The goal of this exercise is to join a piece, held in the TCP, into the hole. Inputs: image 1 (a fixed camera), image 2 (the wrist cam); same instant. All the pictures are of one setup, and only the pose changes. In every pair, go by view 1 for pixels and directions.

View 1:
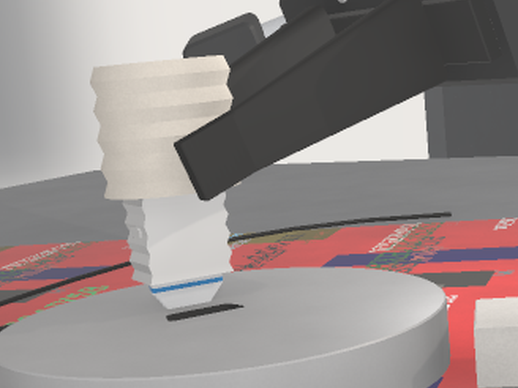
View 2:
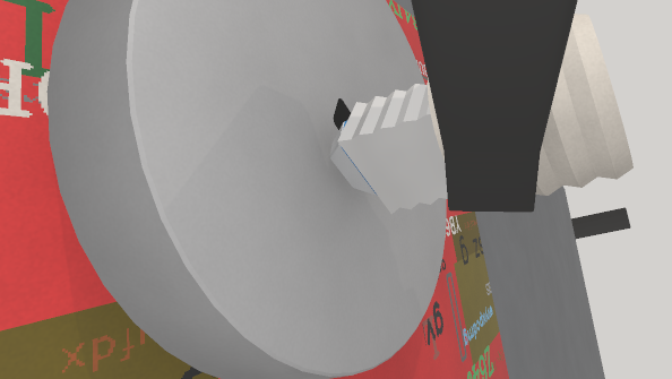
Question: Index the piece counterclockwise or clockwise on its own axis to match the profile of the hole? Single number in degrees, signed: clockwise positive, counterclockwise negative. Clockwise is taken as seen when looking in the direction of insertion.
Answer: 2
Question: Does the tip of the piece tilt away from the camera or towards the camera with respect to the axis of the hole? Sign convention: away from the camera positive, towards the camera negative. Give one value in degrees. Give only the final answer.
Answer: 0
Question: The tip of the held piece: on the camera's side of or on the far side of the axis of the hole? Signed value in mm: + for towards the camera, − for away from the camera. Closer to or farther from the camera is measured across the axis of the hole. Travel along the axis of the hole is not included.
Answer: -13
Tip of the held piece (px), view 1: (185, 304)
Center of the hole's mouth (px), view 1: (202, 311)
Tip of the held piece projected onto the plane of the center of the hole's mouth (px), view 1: (186, 305)

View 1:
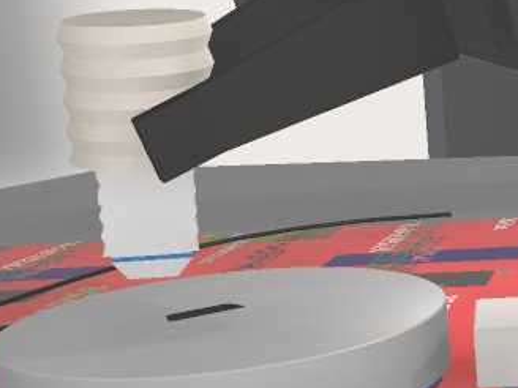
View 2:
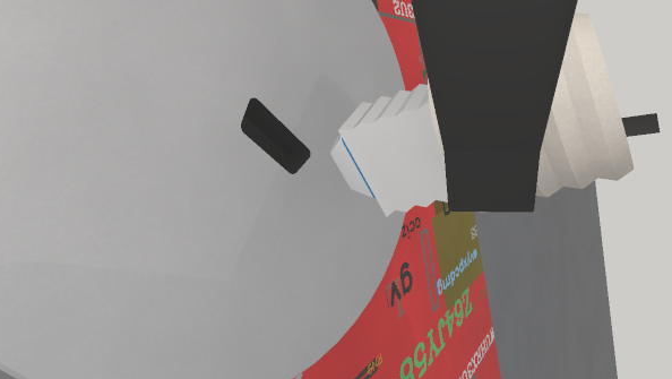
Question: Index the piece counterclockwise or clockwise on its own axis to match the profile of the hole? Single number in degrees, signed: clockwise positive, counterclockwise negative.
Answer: -20
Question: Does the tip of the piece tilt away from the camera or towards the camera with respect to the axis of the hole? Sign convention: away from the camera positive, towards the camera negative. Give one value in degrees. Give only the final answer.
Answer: 9
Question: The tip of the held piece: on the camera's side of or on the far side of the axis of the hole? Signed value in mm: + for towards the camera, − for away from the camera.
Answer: 4
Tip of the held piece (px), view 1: (153, 274)
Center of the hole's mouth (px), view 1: (202, 311)
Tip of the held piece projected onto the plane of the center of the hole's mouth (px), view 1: (159, 319)

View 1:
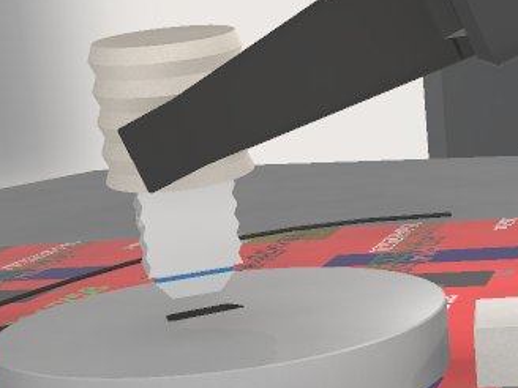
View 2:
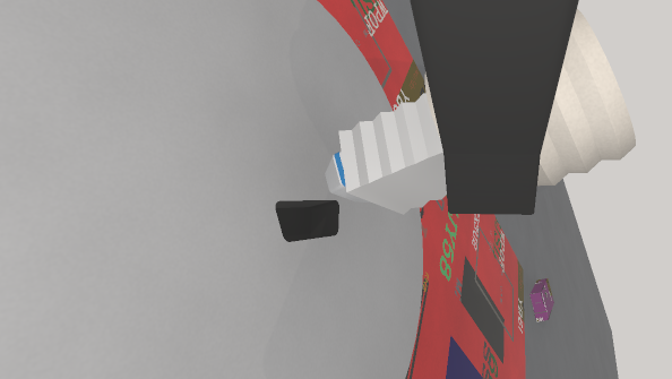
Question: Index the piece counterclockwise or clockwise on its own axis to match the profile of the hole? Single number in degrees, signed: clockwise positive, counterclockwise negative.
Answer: -13
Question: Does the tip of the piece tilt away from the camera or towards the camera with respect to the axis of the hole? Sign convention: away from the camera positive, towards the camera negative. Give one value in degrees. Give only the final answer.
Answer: 8
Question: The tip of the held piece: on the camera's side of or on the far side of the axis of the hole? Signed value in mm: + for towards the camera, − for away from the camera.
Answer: 8
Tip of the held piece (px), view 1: (195, 292)
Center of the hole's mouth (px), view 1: (202, 311)
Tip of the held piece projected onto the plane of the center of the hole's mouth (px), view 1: (198, 317)
